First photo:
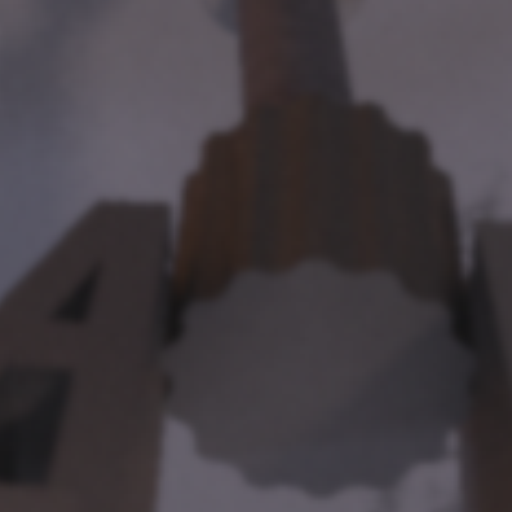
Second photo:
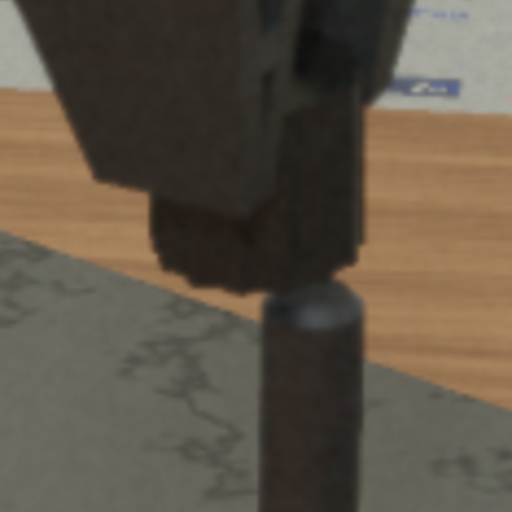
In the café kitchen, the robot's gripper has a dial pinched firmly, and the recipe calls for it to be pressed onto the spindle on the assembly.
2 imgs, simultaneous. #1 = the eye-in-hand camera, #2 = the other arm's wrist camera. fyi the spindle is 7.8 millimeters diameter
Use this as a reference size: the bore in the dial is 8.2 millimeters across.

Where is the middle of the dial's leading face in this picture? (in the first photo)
[317, 206]
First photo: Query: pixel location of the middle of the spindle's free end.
[312, 236]
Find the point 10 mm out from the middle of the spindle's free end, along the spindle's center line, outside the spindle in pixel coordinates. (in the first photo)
[325, 350]
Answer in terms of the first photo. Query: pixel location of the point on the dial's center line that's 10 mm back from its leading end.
[317, 323]
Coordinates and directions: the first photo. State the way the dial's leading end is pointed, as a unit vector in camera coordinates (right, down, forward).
[0.07, -0.46, 0.88]
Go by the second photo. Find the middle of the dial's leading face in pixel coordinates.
[257, 244]
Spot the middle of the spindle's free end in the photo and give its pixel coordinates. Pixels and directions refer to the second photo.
[313, 292]
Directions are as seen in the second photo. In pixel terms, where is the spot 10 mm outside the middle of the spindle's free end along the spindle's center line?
[316, 168]
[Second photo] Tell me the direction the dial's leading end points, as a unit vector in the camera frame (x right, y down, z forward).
[-0.02, 0.87, 0.49]
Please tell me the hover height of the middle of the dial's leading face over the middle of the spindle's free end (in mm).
3
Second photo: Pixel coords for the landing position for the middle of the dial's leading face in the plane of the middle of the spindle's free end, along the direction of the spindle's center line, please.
[257, 280]
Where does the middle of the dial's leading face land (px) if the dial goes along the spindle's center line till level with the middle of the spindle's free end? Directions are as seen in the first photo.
[313, 175]
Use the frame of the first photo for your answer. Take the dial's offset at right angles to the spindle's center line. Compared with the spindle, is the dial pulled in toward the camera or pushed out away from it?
Pulled in
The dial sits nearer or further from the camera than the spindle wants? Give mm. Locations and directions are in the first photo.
Nearer, 5 mm.
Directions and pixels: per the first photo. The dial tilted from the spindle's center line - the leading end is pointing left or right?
right
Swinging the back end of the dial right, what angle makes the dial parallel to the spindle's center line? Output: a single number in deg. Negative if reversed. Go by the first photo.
4
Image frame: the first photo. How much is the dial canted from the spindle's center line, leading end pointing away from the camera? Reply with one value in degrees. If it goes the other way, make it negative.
1
